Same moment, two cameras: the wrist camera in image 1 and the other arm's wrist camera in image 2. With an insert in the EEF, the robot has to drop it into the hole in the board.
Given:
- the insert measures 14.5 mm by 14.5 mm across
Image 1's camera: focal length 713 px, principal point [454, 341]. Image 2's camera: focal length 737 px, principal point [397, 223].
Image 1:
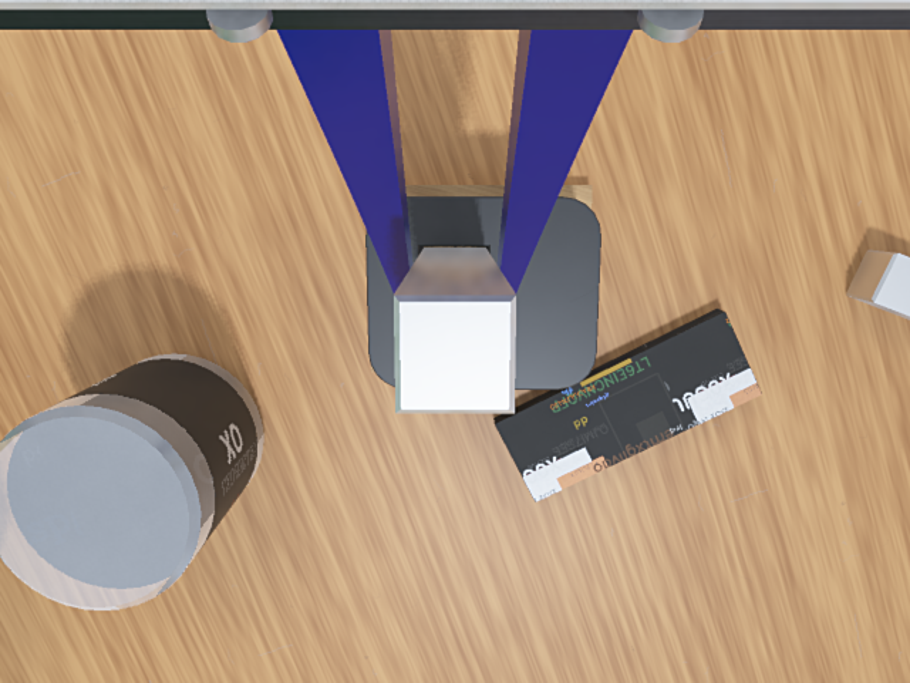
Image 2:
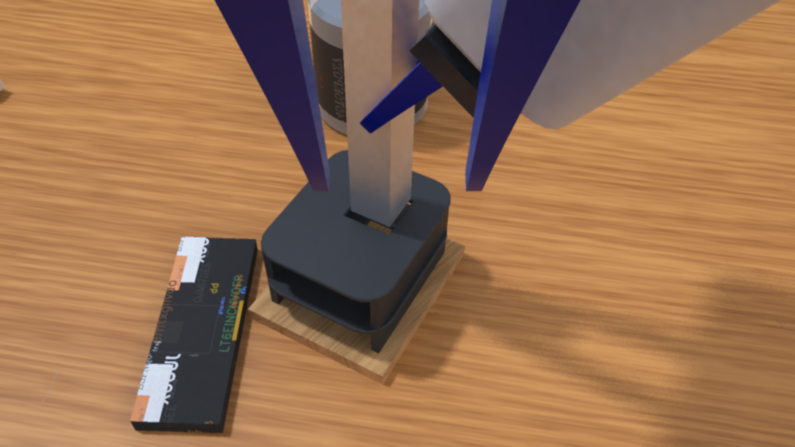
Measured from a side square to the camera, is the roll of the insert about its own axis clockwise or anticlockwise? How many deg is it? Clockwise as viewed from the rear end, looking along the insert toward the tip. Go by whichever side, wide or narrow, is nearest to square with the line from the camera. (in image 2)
29.6° clockwise
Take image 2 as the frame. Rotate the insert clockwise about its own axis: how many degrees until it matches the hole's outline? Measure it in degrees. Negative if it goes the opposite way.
0.0
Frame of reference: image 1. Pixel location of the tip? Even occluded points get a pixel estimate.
[455, 277]
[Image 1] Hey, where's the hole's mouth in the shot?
[454, 280]
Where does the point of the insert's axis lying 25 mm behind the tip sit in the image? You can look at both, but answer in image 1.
[455, 290]
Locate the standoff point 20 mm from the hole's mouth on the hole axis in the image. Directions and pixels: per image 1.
[454, 291]
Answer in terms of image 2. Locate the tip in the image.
[381, 206]
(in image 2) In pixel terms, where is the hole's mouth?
[378, 208]
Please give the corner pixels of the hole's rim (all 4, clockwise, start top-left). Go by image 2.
[369, 183], [412, 201], [388, 233], [344, 215]
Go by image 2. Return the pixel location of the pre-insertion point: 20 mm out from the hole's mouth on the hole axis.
[378, 165]
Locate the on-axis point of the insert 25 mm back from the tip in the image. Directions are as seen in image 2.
[381, 151]
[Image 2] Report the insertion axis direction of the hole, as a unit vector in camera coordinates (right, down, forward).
[-0.02, 0.65, 0.76]
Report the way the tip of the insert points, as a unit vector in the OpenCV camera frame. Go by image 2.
[-0.02, 0.65, 0.76]
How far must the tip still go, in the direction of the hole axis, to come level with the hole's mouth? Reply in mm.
1.6 mm
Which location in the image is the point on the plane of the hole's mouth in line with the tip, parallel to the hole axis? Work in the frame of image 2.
[381, 209]
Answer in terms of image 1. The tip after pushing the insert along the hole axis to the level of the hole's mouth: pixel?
[455, 276]
